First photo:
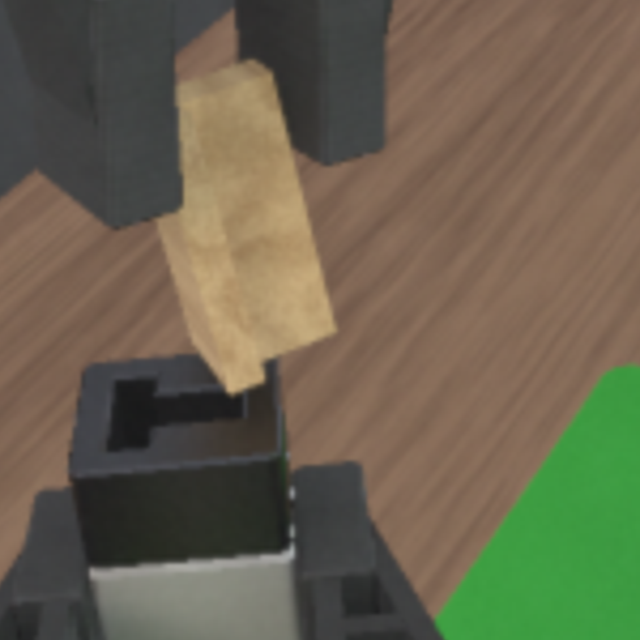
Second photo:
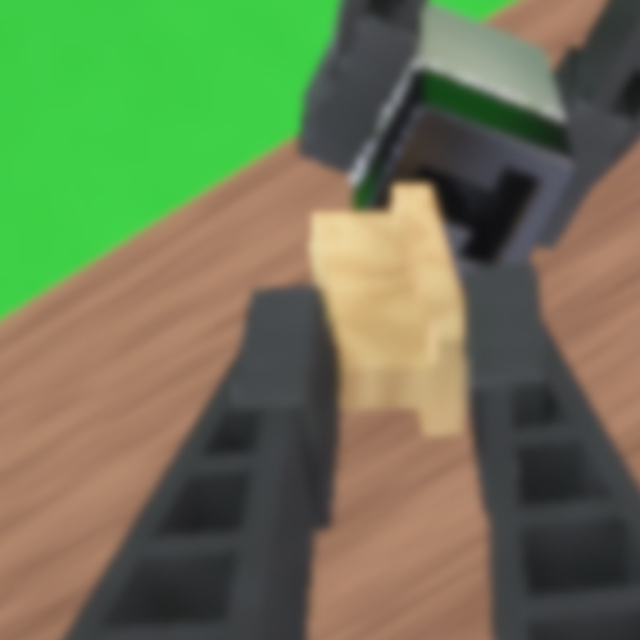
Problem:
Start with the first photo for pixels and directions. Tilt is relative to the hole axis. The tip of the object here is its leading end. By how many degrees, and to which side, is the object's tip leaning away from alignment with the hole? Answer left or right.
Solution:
8 degrees, right
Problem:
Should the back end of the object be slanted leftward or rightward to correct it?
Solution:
It should be slanted rightward.
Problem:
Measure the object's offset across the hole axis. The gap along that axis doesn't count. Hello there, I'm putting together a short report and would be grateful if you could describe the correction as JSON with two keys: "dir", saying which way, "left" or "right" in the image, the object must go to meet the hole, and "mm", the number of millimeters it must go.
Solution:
{"dir": "left", "mm": 10}
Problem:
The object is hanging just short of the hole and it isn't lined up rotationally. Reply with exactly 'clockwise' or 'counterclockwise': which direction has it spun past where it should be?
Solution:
counterclockwise
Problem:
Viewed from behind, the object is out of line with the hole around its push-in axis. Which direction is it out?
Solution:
Counterclockwise
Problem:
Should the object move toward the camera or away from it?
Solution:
toward
